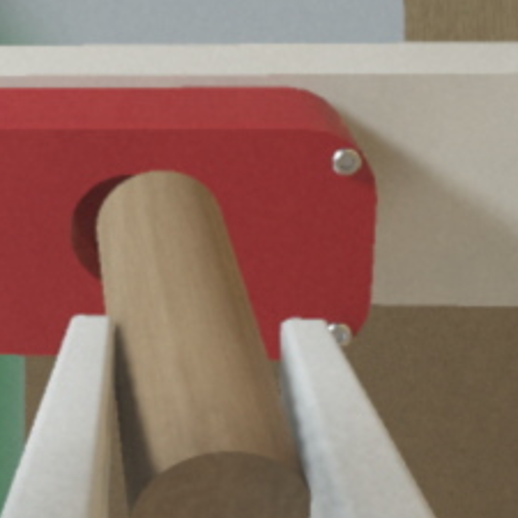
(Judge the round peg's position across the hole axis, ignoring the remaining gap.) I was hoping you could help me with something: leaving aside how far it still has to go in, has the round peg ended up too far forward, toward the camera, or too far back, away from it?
forward
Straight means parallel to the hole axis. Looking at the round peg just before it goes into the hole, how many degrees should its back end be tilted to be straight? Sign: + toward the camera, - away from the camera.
+8°
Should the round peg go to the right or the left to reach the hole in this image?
The left
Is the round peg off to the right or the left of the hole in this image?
The right
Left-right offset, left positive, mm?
-4.5 mm
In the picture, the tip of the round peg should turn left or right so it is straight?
right
